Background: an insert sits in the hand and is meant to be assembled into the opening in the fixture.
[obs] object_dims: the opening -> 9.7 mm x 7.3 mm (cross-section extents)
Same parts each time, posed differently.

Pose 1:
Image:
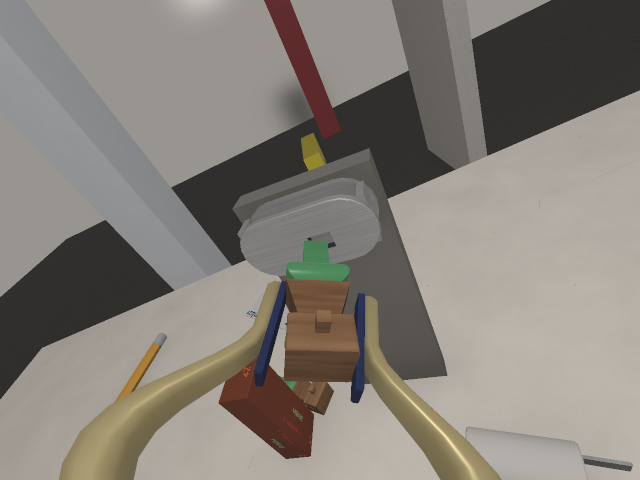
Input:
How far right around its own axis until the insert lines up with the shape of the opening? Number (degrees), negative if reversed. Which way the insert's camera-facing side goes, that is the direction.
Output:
-30
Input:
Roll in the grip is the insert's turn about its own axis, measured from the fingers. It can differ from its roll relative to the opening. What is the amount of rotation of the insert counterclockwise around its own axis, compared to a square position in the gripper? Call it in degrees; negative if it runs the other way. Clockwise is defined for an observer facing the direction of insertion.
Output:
0
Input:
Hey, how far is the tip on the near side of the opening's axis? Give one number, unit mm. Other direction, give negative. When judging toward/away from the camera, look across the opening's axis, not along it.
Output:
+4
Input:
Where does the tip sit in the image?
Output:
(315, 247)
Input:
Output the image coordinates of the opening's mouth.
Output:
(321, 242)
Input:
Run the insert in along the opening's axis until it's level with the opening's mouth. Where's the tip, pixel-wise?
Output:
(317, 234)

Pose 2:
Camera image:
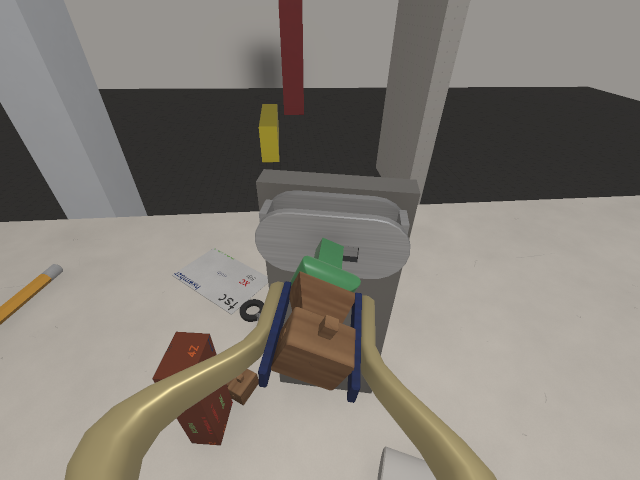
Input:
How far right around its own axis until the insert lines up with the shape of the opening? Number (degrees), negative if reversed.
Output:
-23
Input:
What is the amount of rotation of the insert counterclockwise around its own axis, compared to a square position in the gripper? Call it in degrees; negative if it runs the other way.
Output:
-18
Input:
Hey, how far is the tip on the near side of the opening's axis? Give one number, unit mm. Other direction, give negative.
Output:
+5
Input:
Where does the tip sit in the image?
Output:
(329, 247)
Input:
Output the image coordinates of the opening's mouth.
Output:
(345, 254)
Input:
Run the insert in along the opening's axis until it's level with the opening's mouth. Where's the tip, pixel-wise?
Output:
(330, 242)

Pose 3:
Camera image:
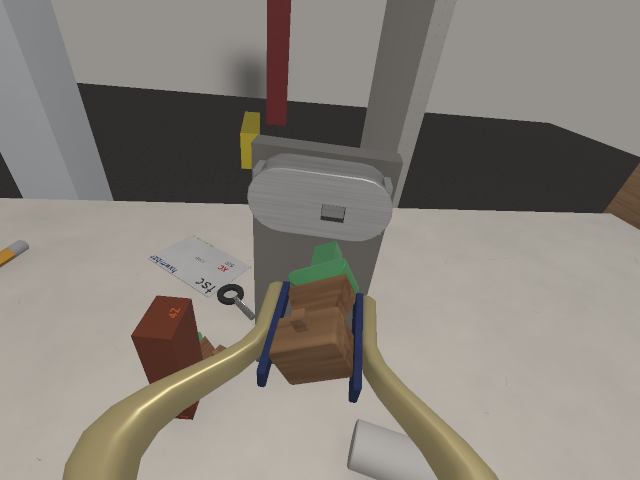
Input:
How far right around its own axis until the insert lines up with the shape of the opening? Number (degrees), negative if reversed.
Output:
+29
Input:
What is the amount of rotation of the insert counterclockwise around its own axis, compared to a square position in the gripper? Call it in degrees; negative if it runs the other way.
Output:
+29
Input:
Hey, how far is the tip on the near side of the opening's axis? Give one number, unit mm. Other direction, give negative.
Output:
-5
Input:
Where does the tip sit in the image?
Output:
(328, 249)
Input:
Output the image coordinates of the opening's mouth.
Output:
(332, 213)
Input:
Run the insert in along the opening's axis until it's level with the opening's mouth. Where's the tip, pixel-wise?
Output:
(331, 224)
